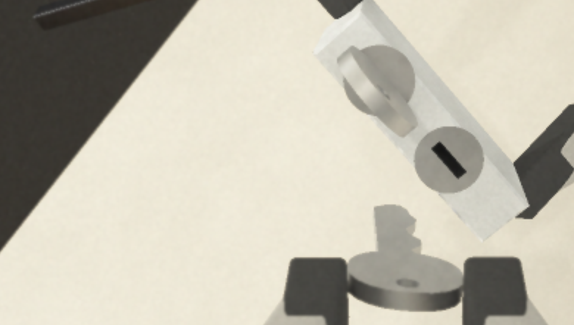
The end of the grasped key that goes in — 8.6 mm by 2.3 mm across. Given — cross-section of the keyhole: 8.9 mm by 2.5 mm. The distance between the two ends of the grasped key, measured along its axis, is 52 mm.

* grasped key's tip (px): (393, 209)
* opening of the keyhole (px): (448, 160)
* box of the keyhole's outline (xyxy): [430, 140, 467, 179]
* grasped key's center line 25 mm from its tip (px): (399, 247)
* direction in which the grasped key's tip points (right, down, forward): [-0.06, -0.30, 0.95]
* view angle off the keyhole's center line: 16 deg
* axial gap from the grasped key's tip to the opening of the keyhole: 0.7 mm
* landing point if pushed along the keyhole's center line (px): (393, 208)

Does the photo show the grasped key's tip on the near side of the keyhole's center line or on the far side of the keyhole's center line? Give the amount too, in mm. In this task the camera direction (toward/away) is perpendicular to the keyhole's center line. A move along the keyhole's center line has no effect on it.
10.0 mm to the far side

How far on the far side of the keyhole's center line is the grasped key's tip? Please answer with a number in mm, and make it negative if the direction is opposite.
10.0

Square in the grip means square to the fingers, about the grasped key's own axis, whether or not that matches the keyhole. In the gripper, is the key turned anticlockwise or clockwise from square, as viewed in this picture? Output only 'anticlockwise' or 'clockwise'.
clockwise

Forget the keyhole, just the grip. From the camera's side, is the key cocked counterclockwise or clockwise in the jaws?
clockwise

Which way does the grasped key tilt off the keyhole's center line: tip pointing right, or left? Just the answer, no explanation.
left

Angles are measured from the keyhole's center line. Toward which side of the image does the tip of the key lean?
Left

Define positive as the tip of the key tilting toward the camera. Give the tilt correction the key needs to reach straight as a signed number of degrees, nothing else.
3

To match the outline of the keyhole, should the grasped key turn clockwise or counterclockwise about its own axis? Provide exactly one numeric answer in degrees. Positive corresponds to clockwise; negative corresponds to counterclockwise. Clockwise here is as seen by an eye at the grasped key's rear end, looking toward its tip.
43

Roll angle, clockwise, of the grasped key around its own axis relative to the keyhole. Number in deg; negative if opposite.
-43
